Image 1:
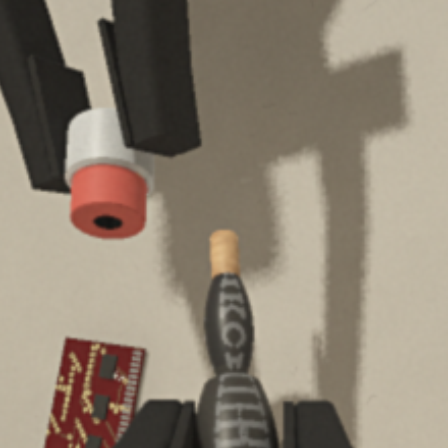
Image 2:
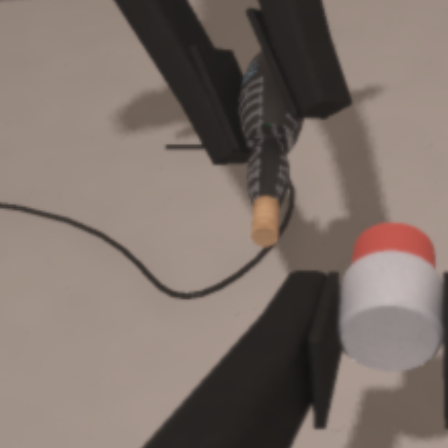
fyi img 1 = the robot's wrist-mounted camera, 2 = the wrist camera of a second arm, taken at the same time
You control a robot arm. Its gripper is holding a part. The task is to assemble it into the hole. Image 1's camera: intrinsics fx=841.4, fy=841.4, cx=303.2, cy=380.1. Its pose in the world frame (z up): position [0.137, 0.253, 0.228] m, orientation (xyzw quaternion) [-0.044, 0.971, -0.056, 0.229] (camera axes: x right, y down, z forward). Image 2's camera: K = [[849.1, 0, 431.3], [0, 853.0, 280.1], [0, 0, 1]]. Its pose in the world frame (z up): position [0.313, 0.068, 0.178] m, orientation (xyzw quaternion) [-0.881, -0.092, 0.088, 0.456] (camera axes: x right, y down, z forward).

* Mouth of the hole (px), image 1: (108, 222)
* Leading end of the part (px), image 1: (224, 237)
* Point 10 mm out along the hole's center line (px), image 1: (106, 262)
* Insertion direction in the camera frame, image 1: [-0.03, -0.95, 0.32]
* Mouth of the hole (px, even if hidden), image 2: (394, 252)
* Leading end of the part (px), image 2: (264, 237)
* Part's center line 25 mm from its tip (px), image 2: (269, 165)
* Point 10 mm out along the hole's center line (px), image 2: (395, 221)
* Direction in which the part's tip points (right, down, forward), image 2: [0.09, 0.72, -0.69]
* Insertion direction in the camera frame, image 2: [0.00, 0.69, -0.72]
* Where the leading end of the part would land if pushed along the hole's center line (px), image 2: (257, 270)
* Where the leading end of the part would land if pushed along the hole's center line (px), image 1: (224, 194)
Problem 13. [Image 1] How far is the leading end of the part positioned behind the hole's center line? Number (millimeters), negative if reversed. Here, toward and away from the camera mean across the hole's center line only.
-15
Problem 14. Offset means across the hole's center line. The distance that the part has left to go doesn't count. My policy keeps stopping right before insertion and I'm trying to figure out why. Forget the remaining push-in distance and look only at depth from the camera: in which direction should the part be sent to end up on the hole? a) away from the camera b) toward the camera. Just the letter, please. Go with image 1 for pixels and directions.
a
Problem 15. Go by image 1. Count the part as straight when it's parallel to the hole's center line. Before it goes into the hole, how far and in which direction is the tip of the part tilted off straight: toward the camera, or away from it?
6° away from the camera
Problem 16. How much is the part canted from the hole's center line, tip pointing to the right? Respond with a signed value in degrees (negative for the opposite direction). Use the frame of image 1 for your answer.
-2
